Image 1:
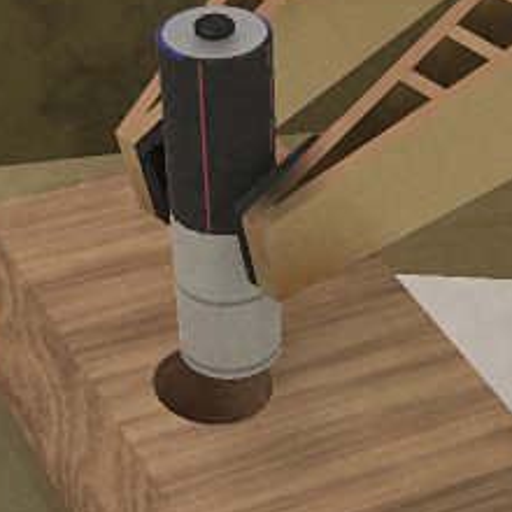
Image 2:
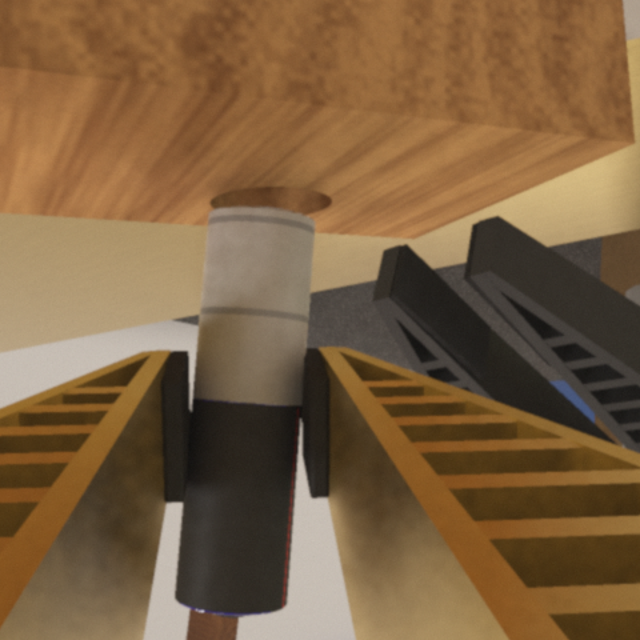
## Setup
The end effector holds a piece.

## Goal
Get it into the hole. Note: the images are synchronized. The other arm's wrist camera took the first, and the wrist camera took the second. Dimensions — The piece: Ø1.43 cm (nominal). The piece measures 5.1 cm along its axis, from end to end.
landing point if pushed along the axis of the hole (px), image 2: (262, 194)
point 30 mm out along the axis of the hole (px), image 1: (225, 213)
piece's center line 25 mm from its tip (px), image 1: (223, 202)
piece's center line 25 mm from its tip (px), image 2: (246, 404)
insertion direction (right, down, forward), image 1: [-0.10, 0.70, 0.71]
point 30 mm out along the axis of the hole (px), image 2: (275, 421)
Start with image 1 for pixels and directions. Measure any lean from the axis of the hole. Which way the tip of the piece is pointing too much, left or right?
It points too much to the right.
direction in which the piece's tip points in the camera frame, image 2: [0.07, -0.99, 0.12]
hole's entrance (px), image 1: (213, 383)
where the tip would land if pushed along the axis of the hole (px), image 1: (229, 363)
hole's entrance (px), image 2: (271, 203)
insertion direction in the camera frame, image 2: [-0.03, -0.99, 0.16]
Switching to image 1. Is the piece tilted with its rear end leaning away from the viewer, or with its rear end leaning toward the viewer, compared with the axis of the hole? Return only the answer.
away
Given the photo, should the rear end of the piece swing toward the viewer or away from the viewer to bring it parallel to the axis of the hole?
toward
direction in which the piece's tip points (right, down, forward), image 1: [0.00, 0.73, 0.69]
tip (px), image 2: (262, 216)
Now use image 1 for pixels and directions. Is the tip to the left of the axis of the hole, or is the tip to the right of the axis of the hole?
right
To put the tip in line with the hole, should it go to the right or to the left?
left
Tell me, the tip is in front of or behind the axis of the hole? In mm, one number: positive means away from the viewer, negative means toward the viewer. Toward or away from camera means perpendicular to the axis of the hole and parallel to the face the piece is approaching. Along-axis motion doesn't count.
+4.4
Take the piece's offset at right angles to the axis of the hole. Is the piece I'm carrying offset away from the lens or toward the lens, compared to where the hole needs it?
It's offset away from the lens.
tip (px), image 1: (230, 348)
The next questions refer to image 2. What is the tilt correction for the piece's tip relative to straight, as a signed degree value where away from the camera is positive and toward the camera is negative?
+3°
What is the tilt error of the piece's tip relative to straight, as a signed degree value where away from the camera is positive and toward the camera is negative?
-3°
